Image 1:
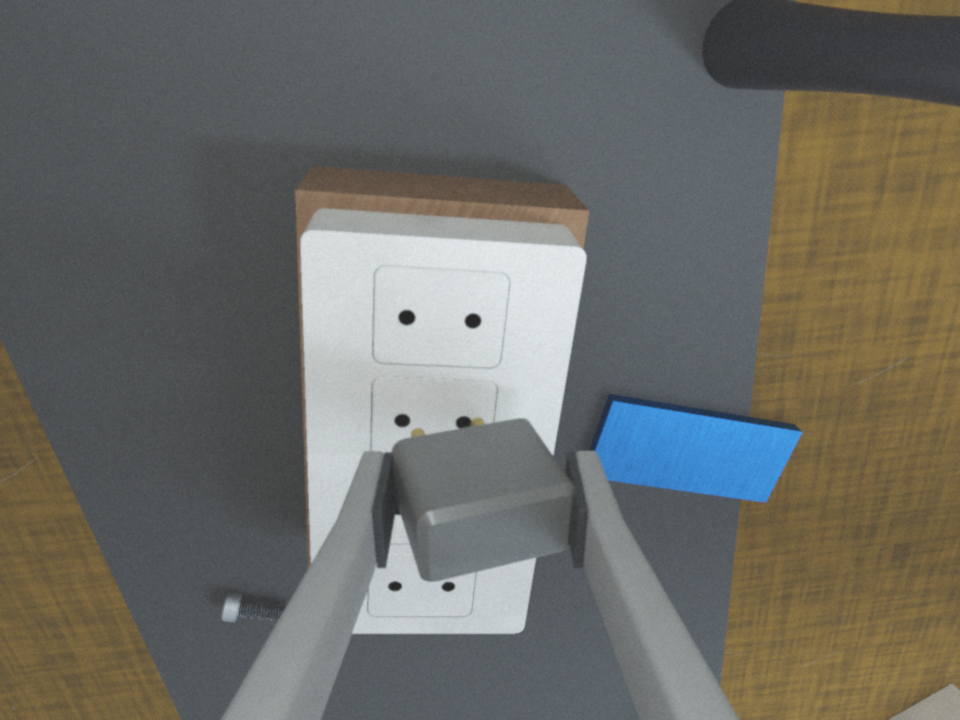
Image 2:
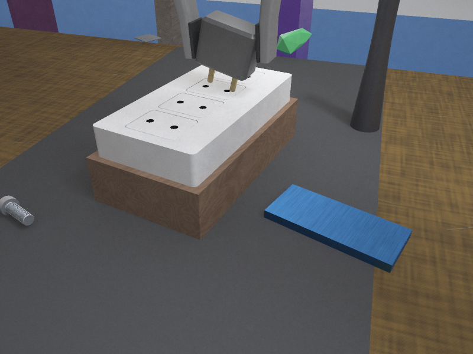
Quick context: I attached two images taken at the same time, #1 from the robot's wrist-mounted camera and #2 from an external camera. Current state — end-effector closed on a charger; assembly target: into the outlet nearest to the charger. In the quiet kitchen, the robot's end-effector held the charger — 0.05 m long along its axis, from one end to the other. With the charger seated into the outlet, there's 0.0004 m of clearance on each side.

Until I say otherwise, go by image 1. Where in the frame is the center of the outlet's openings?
[433, 421]
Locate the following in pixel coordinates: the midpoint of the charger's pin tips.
[447, 427]
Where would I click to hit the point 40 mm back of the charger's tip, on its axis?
[488, 512]
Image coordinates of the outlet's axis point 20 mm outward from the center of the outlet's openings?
[434, 459]
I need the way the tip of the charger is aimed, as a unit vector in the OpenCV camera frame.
[-0.31, -0.46, 0.83]
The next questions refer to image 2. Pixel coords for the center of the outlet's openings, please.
[216, 88]
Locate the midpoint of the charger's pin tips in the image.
[220, 86]
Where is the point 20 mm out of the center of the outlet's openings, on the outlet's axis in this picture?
[215, 62]
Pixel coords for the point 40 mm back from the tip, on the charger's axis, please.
[231, 35]
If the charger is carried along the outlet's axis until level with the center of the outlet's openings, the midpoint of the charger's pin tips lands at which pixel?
[221, 89]
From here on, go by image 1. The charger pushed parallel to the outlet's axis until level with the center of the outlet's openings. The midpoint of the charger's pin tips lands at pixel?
[446, 422]
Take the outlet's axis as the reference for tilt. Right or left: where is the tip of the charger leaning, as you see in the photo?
left
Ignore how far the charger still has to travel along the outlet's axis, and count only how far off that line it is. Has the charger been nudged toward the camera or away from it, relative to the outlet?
Away from it
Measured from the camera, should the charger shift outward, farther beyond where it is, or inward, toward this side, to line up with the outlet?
Inward
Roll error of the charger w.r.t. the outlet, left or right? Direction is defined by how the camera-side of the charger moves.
Left
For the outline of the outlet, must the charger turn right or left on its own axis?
Right
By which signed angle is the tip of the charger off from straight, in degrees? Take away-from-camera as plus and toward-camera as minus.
-2°
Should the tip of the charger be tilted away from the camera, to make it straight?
Yes
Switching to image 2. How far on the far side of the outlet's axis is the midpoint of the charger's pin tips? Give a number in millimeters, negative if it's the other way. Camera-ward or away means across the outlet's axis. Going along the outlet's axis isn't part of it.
-2
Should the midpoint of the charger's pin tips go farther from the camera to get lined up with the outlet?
Yes
